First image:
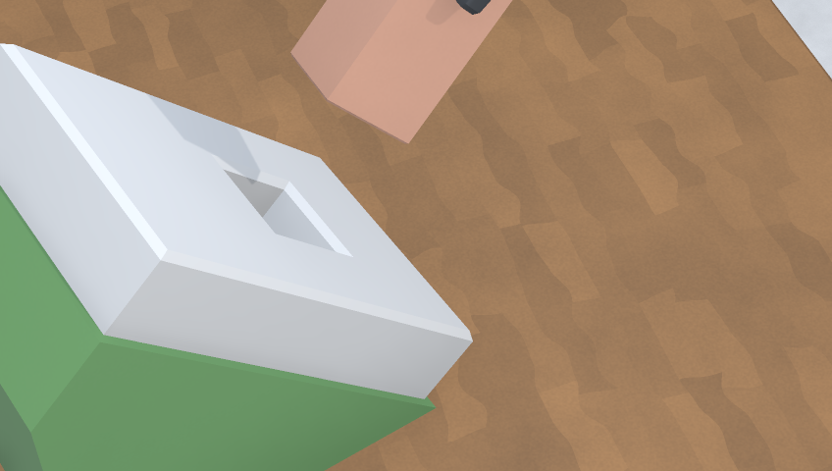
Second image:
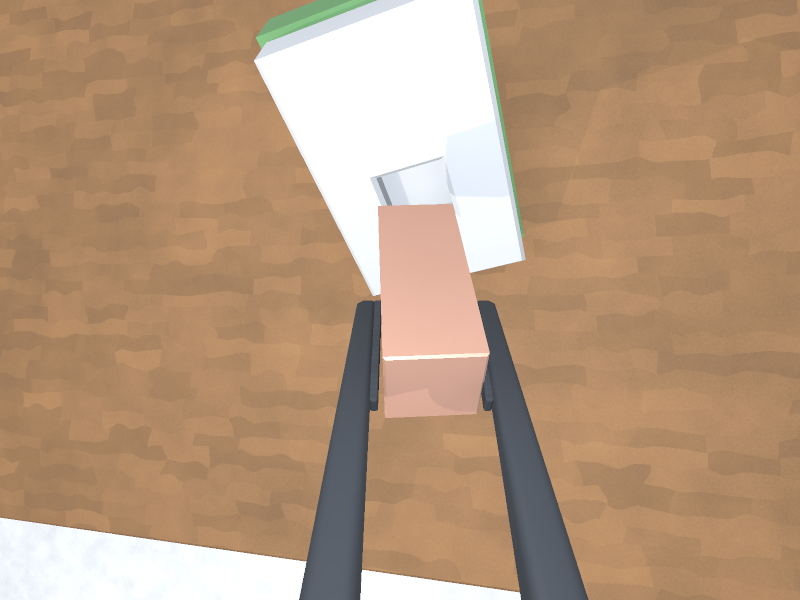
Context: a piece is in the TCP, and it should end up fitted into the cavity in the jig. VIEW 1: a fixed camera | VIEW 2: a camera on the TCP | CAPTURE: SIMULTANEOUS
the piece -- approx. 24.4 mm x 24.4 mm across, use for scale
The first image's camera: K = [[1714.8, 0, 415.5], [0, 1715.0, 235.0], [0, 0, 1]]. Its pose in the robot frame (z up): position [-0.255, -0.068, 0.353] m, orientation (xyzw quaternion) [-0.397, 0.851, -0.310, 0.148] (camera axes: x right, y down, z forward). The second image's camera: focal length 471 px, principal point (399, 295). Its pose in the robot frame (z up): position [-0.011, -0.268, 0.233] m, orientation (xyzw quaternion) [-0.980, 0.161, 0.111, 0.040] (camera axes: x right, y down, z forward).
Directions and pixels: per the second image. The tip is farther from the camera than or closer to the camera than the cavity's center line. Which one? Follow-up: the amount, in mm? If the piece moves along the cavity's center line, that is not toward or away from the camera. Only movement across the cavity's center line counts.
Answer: 5.2 mm closer
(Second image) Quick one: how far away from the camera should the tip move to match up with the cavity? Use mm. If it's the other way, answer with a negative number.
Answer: 5.2
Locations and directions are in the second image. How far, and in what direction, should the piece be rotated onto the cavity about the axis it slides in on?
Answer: 18 degrees counterclockwise
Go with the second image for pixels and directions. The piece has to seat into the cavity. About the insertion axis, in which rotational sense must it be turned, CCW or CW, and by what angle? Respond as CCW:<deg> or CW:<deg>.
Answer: CCW:18
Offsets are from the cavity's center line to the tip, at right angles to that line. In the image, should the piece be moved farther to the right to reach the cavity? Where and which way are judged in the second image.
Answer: Yes
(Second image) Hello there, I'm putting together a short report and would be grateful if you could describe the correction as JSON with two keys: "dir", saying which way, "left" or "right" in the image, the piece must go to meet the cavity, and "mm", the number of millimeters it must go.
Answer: {"dir": "right", "mm": 1.6}
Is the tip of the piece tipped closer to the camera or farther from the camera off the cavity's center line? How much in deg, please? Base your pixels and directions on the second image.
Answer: 1° farther
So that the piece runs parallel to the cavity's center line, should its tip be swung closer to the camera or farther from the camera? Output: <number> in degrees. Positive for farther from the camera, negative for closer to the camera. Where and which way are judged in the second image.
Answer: -1
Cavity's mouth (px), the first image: (282, 206)
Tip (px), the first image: (347, 99)
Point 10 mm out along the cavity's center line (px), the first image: (308, 173)
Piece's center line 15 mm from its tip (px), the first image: (385, 46)
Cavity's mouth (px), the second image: (417, 199)
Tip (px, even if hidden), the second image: (414, 234)
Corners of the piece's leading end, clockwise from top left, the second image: (379, 206), (450, 204), (446, 260), (381, 262)
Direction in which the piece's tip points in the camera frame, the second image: [-0.05, -0.68, 0.73]
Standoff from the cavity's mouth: 30.6 mm
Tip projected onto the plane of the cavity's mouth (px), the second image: (412, 187)
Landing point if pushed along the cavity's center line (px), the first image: (268, 201)
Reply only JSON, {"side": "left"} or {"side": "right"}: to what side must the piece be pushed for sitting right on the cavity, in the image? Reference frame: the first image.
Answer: {"side": "right"}
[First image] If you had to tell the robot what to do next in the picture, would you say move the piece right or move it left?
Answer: I'd say move it right.
